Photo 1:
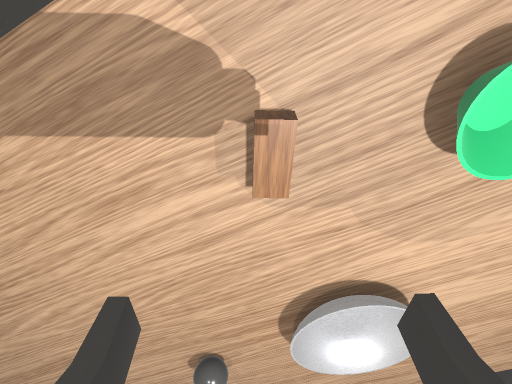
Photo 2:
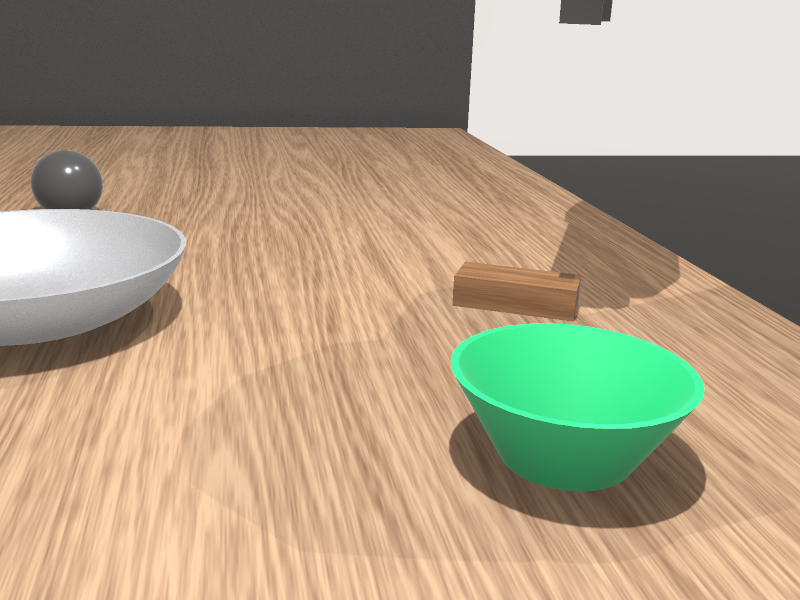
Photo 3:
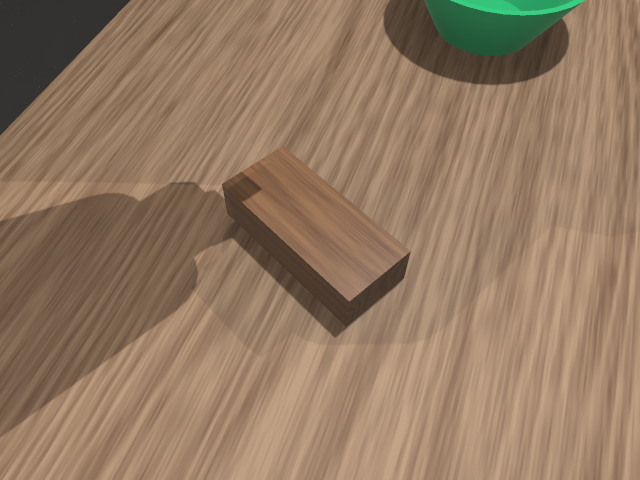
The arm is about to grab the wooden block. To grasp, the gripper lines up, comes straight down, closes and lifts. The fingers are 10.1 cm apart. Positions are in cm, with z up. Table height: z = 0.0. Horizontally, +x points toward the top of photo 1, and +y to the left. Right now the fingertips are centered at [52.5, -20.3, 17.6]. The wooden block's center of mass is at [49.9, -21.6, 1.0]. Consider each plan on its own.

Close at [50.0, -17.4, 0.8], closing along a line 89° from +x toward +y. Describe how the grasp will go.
A finger hits the wooden block on the way in.

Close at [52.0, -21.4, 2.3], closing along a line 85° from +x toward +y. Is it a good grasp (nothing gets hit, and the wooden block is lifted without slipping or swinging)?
No.

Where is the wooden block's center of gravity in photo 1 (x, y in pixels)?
[272, 156]
